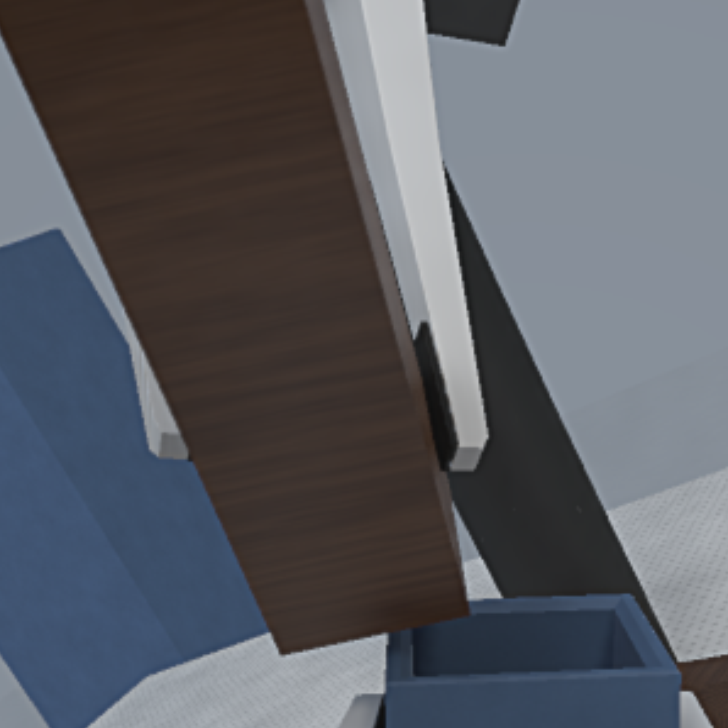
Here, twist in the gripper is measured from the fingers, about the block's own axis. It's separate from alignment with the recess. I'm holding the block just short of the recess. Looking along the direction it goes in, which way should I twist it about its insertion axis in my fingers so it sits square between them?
Counterclockwise
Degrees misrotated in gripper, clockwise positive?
+7°
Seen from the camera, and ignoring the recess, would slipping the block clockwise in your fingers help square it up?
No
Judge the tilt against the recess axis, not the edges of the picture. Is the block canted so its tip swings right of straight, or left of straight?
Right
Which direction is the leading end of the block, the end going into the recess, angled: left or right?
right
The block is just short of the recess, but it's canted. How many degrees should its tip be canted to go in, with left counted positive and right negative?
+10°
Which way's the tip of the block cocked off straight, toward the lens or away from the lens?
Away
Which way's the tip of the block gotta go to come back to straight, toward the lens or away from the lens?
Toward
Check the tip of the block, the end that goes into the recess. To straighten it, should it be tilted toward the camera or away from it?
Toward the camera
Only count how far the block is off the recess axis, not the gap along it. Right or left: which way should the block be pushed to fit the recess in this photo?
It should be pushed to the right.
